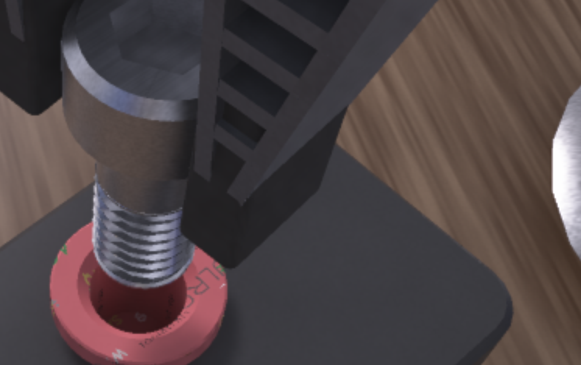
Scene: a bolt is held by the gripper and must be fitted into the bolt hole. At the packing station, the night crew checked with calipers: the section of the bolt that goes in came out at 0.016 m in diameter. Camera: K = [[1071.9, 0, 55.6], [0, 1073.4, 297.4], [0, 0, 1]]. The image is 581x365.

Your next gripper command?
It's lined up and straight, so slide it straight in.
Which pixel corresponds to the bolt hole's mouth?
[138, 284]
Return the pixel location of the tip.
[142, 247]
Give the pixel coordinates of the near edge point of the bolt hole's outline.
[133, 327]
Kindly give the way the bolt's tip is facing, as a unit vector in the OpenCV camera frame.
[0.01, 0.49, 0.87]
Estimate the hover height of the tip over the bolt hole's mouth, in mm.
11.3
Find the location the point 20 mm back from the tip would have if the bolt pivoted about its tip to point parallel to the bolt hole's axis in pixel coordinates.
[151, 170]
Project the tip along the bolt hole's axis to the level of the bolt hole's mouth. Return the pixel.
[138, 284]
